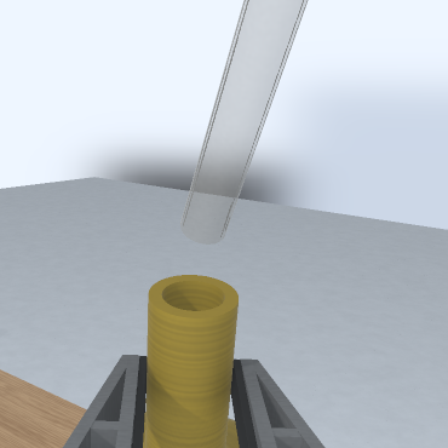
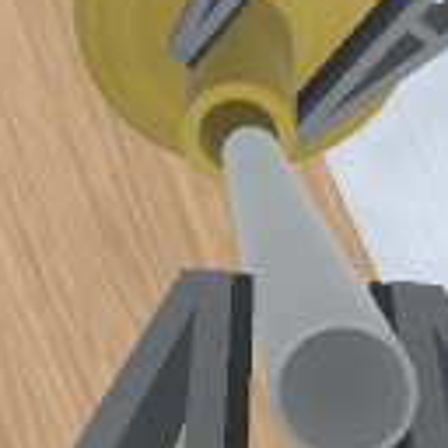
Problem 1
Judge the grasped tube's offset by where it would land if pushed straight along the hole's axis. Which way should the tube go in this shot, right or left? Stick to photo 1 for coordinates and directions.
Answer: It should go left.

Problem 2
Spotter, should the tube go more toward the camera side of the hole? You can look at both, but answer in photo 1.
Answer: No

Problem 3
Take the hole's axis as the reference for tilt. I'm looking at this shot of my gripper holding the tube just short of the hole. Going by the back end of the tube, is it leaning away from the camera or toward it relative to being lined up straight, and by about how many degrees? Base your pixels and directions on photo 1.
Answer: Toward the camera, 18°

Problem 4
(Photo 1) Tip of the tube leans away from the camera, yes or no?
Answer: Yes

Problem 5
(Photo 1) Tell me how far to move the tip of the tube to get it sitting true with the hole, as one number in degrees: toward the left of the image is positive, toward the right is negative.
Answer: -11°
